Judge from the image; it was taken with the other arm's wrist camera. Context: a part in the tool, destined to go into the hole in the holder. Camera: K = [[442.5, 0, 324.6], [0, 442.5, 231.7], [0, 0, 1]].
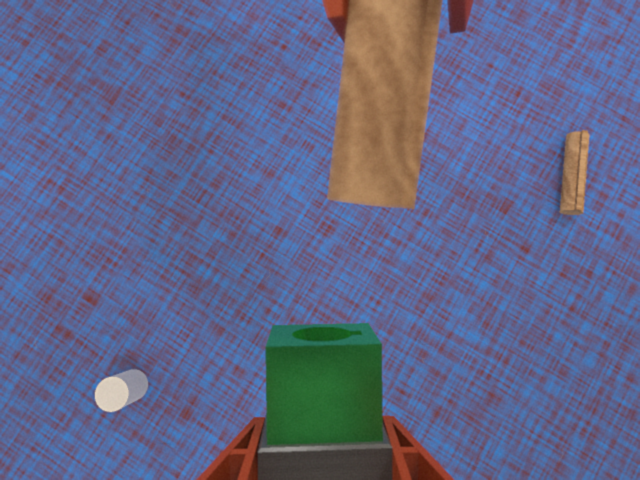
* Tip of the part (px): (363, 202)
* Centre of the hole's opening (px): (322, 333)
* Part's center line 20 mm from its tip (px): (379, 74)
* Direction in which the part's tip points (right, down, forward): [-0.11, 0.99, 0.11]
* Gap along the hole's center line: 0.0256 m
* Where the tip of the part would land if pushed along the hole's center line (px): (365, 362)
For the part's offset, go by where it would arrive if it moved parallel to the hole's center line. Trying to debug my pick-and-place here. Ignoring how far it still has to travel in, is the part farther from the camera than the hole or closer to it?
Closer
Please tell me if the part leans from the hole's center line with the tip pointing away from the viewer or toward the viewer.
Away
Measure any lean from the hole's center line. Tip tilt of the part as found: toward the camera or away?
As found, the tip is tilted 6° away from the camera.
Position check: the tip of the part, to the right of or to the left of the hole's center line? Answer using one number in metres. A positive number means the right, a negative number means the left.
0.0077
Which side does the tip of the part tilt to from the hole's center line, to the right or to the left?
Left
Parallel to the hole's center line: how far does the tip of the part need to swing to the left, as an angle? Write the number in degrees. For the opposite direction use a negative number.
-7
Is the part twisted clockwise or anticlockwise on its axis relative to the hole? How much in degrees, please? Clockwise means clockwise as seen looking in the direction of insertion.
3 deg clockwise
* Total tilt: 9 deg
